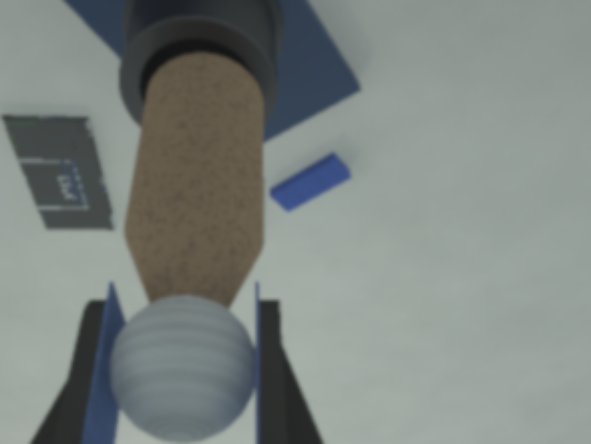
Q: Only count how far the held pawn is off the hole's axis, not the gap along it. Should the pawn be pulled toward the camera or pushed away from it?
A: pulled
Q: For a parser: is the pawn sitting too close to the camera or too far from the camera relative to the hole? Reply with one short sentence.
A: It is too far from the camera.
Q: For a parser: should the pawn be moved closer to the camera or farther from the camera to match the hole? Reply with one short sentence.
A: It should be moved closer to the camera.
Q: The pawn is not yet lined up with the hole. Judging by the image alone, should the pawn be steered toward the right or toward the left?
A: Toward the left
